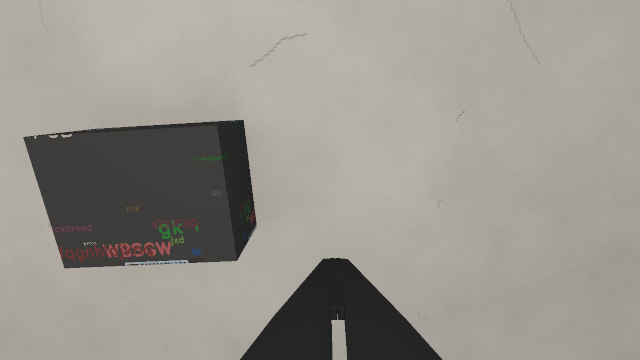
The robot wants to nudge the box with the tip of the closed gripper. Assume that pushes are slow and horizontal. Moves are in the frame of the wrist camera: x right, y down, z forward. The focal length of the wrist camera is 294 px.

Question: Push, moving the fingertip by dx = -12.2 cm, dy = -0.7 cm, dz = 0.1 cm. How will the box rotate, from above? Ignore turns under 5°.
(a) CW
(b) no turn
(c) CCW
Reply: b

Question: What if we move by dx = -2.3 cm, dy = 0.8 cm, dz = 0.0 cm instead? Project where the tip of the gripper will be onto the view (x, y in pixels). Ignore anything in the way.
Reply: (280, 282)
